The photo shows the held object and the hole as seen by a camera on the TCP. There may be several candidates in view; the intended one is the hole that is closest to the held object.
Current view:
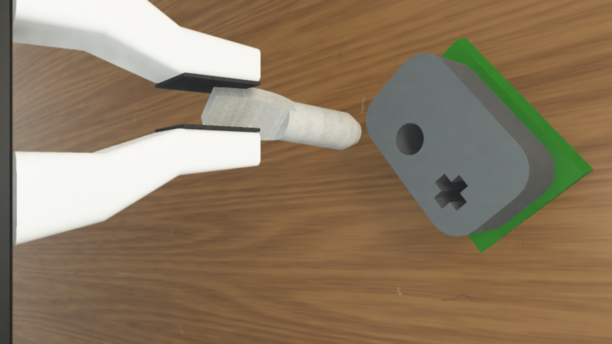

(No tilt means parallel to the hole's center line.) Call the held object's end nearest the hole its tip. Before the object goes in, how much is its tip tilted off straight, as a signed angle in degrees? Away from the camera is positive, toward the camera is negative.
-15°
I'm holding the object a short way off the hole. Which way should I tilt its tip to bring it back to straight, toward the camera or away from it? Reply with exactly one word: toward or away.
away
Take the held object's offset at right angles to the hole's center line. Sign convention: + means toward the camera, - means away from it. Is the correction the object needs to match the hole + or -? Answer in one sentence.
The correction is -.
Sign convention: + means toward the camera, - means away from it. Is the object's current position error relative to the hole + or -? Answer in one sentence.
The error is +.
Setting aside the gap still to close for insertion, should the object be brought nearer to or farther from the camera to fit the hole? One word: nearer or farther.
farther
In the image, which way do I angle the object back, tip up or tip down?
Tip up
